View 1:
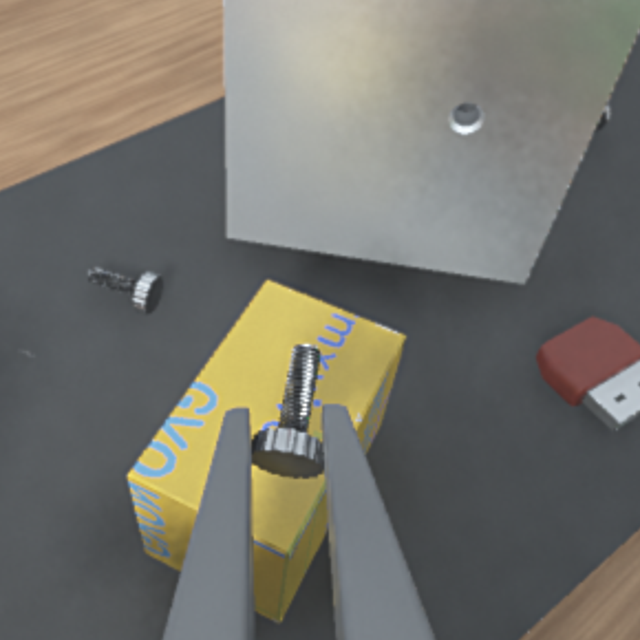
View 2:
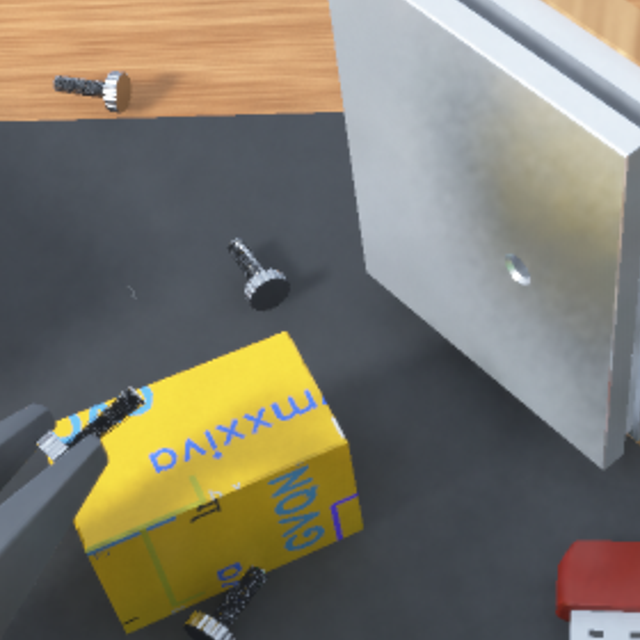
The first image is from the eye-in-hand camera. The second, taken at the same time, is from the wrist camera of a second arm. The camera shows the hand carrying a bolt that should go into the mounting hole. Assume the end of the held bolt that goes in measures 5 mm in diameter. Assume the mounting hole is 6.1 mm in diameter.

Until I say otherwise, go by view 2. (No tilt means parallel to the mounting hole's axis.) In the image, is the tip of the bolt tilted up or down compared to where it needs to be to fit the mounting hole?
up

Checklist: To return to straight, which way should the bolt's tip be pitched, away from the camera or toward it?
The tip should be pitched 8° away from the camera.

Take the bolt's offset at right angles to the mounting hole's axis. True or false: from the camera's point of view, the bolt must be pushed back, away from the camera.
False

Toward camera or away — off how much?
9.0 mm away from the camera.

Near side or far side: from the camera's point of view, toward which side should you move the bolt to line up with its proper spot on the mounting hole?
Near side

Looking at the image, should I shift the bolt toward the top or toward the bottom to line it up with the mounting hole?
Shift it toward the bottom of the image.

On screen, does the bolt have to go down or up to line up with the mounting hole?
Down
